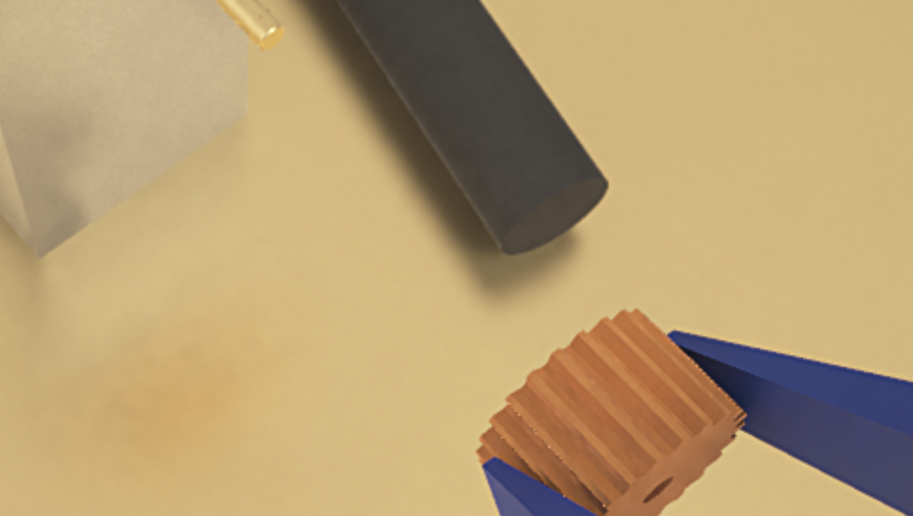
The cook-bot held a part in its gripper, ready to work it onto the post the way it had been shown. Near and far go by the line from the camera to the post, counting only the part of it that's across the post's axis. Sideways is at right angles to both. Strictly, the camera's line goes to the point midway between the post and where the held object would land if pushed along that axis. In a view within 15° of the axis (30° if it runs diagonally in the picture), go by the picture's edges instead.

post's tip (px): [273, 39]
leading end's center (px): [560, 388]
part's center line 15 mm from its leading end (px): [632, 463]
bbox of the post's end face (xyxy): [261, 26, 285, 51]
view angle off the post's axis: 64 degrees
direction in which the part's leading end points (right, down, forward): [-0.57, -0.71, 0.40]
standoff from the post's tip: 72.2 mm
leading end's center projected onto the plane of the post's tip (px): [247, 57]
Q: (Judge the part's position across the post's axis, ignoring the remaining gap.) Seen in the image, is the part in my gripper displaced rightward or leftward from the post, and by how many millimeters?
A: Leftward, 5.0 mm
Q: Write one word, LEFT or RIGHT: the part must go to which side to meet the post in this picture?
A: RIGHT
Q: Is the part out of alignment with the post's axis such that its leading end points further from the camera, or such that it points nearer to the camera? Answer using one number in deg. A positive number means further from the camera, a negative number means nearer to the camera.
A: 8
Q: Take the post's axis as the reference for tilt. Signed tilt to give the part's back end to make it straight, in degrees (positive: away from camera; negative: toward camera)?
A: +8°
